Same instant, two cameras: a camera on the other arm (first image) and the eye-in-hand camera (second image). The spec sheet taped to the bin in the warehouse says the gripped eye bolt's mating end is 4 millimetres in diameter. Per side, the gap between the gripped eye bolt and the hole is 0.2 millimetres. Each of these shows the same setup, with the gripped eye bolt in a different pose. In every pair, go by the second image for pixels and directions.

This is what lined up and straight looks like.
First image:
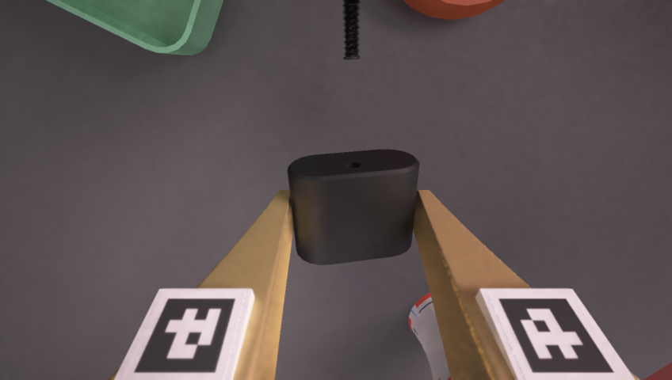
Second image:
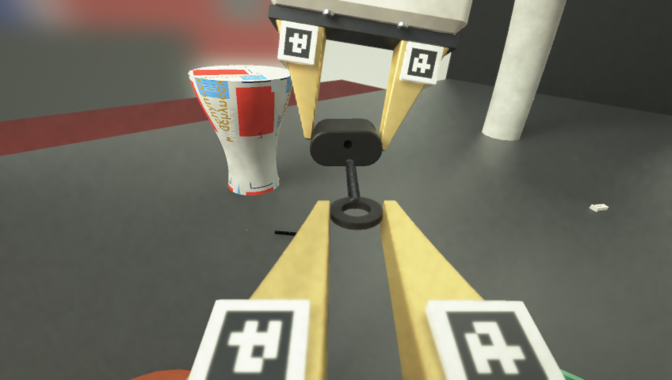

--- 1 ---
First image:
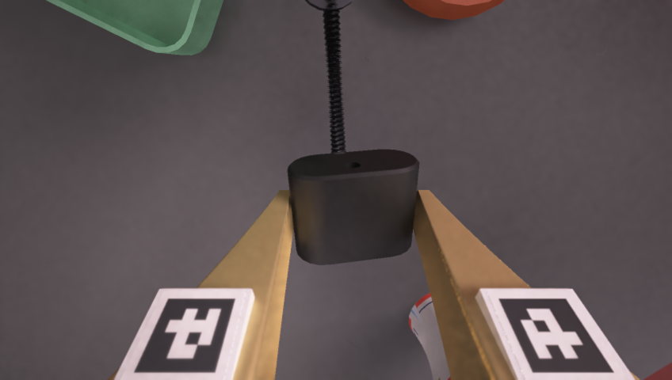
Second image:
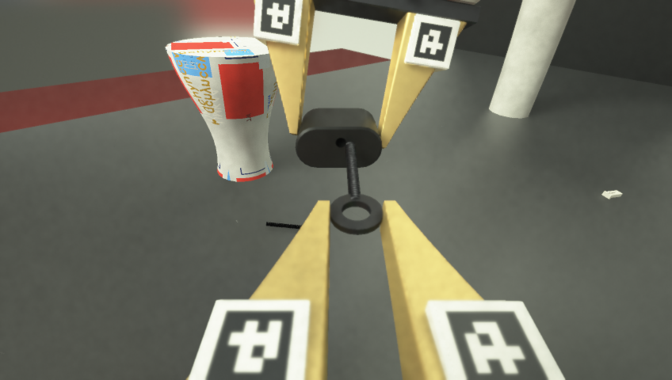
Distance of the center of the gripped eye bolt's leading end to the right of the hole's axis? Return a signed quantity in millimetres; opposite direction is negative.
3.6

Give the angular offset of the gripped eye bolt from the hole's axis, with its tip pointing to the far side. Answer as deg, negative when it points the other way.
-7
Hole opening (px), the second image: [340, 142]
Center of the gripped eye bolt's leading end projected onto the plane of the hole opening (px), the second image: [349, 142]
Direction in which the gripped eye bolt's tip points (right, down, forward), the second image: [0.00, -0.62, 0.78]
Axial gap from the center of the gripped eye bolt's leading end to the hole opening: 3.7 mm

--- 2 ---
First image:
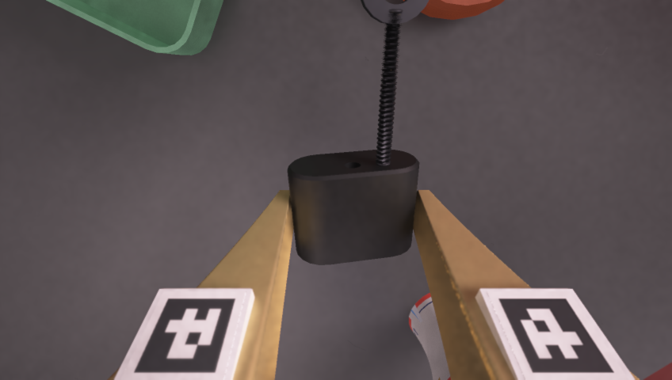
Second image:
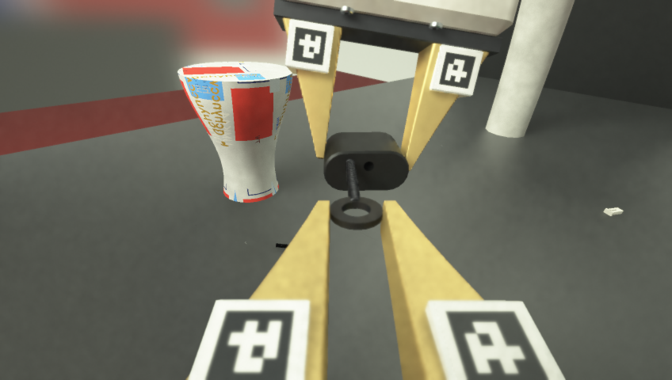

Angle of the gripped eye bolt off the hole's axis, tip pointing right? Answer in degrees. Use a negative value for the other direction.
1

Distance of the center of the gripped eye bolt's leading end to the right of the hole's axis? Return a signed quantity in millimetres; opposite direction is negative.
-7.1

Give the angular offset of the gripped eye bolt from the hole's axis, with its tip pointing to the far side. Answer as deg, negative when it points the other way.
2

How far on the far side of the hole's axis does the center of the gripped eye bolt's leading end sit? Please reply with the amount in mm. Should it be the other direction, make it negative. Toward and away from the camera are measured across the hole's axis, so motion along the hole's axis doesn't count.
-3.3
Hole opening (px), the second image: [368, 166]
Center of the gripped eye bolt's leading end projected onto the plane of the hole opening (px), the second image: [350, 163]
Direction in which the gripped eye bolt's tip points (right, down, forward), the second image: [0.01, -0.45, 0.89]
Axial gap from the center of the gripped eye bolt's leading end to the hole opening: 0.2 mm

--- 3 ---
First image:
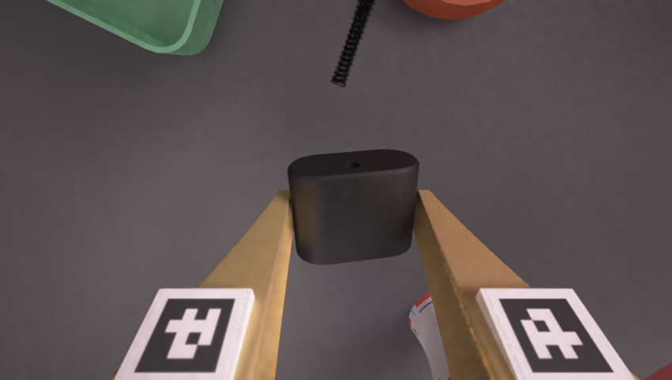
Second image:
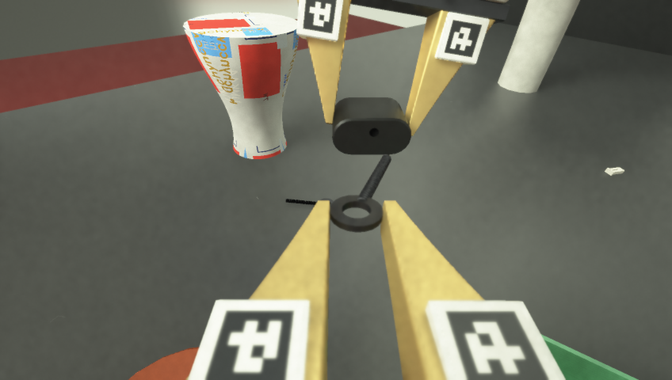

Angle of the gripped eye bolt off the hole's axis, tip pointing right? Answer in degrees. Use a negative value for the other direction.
19

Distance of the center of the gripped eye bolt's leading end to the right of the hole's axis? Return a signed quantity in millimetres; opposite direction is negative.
2.5

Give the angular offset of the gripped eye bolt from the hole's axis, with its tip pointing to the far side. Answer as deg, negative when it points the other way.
12

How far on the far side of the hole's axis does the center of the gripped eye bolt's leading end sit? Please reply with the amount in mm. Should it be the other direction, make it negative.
2.4
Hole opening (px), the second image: [374, 132]
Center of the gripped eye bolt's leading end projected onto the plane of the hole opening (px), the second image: [380, 135]
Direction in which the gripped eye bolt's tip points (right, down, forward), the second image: [0.37, -0.49, 0.79]
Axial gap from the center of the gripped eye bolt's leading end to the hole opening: 20.1 mm

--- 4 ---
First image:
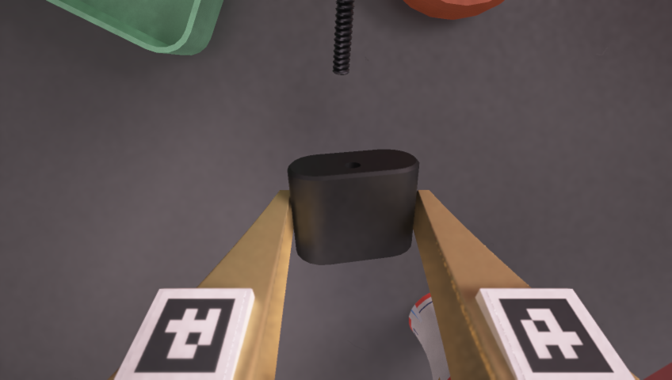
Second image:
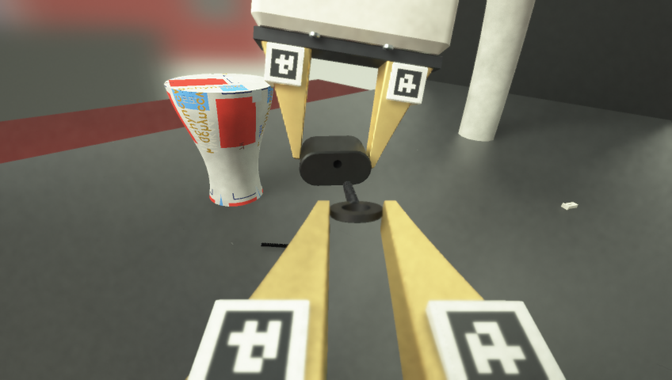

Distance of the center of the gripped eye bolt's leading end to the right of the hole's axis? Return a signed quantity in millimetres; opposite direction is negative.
2.2

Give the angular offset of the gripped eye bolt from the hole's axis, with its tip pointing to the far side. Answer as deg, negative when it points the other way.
15

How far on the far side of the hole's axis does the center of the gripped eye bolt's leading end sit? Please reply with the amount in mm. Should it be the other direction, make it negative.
1.4
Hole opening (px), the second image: [337, 164]
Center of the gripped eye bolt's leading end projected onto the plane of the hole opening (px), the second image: [342, 165]
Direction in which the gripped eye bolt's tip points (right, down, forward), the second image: [-0.02, -0.22, 0.98]
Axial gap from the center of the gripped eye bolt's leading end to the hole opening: 22.7 mm
